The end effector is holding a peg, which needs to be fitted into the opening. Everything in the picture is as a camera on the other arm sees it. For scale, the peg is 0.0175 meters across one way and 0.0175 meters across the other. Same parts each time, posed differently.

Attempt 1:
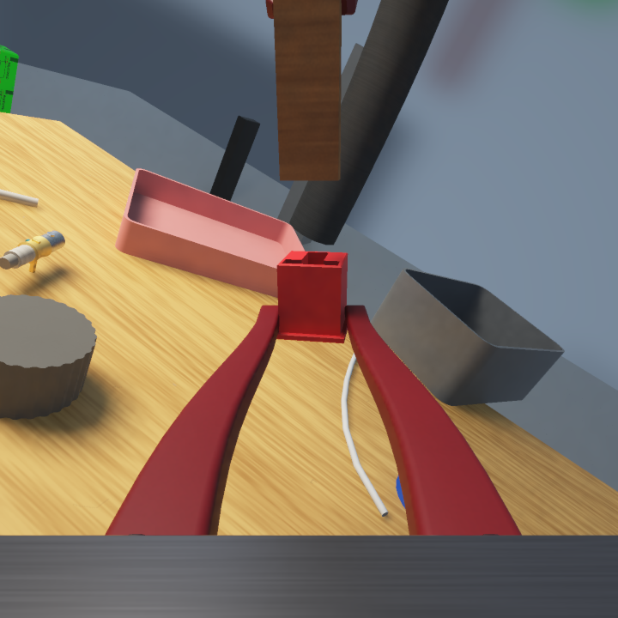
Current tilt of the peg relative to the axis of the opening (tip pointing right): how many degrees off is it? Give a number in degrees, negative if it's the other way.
1
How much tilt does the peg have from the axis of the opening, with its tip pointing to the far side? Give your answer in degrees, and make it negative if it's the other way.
0
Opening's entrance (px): [314, 257]

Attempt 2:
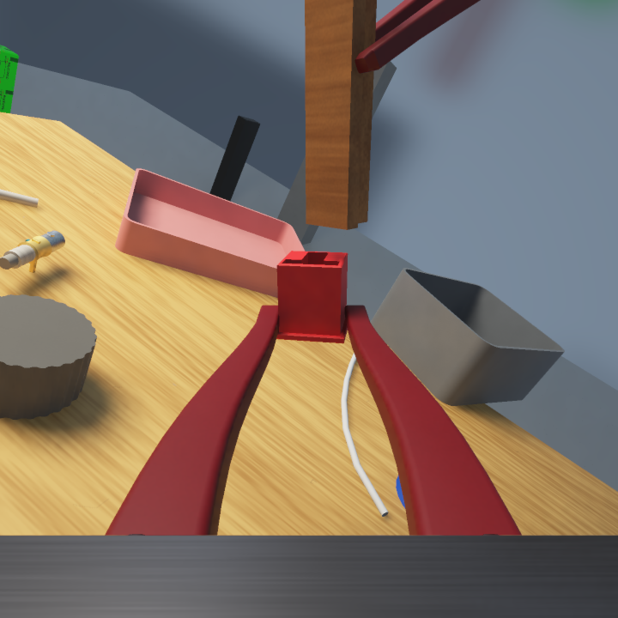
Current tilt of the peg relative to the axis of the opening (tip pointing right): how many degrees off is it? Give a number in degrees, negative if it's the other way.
0
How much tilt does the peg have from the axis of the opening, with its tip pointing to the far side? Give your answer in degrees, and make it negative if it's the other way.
0
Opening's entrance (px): [314, 257]

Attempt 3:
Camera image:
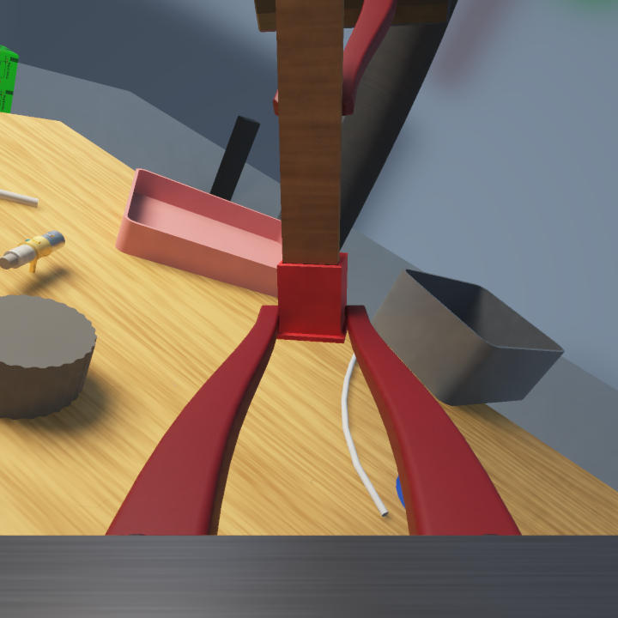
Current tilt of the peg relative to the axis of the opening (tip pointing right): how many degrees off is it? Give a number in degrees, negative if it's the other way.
0
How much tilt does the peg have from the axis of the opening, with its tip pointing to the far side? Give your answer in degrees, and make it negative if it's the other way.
0
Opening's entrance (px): [314, 257]

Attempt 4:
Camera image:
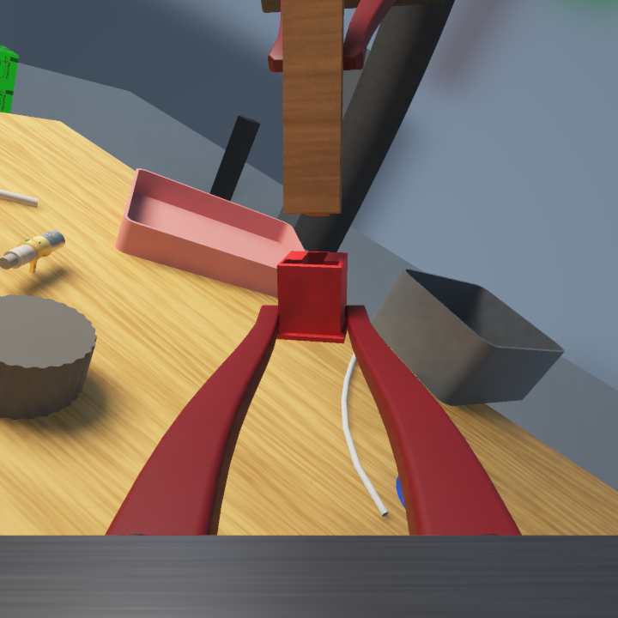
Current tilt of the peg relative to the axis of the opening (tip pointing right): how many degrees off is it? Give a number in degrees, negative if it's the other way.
0
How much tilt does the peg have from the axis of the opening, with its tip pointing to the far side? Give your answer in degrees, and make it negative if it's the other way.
-11
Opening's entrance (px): [314, 257]
